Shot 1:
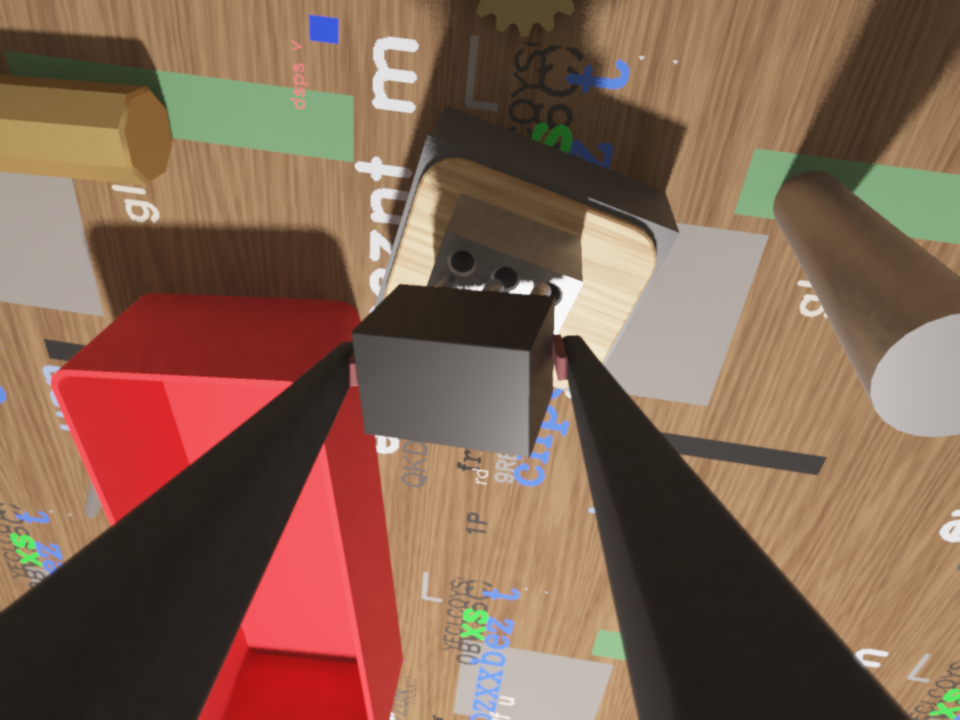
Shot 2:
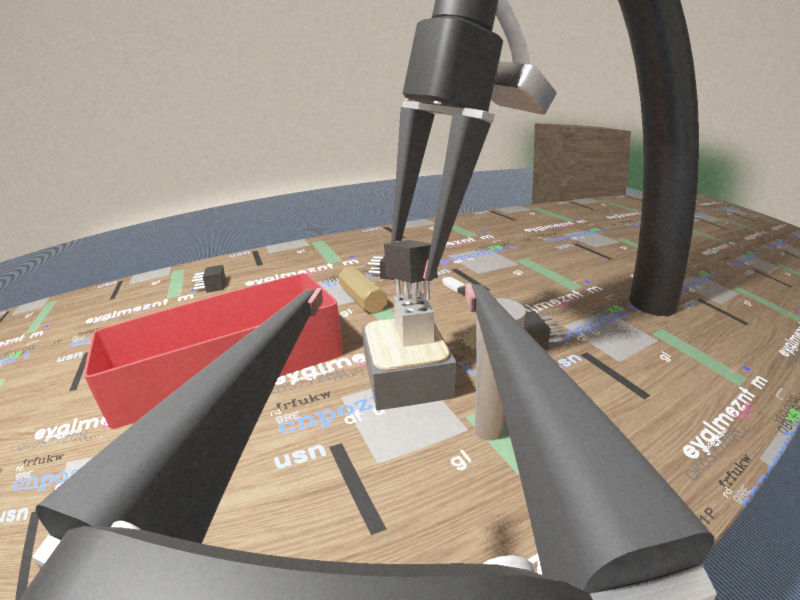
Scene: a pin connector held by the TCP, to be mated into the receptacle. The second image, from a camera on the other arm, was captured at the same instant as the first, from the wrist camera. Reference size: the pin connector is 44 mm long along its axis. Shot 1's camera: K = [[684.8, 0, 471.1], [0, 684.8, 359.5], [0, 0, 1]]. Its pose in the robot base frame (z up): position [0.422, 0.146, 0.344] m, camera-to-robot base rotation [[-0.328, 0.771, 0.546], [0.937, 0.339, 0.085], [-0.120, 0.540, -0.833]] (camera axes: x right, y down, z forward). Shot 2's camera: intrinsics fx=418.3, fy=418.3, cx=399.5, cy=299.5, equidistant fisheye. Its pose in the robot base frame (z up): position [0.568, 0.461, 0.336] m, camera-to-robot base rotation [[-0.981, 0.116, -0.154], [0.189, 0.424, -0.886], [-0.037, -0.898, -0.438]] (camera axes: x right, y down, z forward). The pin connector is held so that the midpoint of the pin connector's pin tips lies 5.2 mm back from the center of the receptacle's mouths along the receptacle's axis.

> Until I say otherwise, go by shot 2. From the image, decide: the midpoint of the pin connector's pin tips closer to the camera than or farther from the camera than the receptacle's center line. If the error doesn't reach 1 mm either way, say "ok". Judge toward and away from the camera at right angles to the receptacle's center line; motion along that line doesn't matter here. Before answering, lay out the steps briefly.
Shot 2: tip at [412, 297], receptacle at [413, 303]
Shot 1: tip at [495, 308], receptacle at [497, 298]
Let g be the gap along the axis, d the offset away from shot 2's camera, and s the offset to the right in shot 2
s ≈ -0.4 mm
In shot 2 it looks 4.5 mm out along the axis: 0.89 g + 0.45 d = 4.5
In shot 1 it looks 0.0 mm across the axis (right is positive): -0.92 d + 0.39 s = 0.0
Solving: g = 5.1 mm, d = -0.2 mm
Final answer: ok
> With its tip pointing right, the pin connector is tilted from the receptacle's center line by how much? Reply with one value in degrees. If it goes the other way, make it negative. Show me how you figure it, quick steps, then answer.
Tip at [412, 297]
30 mm back along its center line: [410, 261]
If it were straight, that would be at [411, 263]
The difference has a component of 1.0 px left
At about 1.27 px/mm, that's 1.0 / 1.27 = 0.8 mm
Its tail end leans asin(0.8 / 30) = 2° that way, so its tip points right
Final answer: 2
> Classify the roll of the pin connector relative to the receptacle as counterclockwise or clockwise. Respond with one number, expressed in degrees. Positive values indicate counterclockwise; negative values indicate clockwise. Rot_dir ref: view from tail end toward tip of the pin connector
22
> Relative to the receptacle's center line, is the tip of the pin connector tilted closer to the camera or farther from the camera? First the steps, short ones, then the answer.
If it were straight, the pin connector would be seen about 64° from end-on
It's seen about 74° from end-on
Its tail end leans 74 - 64 = 10° farther from the camera, so its tip points closer to the camera
Final answer: Closer
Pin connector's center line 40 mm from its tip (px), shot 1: [447, 385]
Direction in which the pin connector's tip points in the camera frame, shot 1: [0.28, -0.46, 0.84]
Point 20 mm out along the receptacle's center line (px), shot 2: [412, 280]
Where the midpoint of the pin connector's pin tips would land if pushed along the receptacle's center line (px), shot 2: [412, 303]
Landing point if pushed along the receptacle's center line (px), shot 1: [497, 299]
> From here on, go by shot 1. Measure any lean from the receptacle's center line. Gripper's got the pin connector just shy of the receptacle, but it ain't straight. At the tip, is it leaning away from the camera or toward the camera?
Away
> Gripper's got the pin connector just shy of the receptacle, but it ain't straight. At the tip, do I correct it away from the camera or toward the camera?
Toward
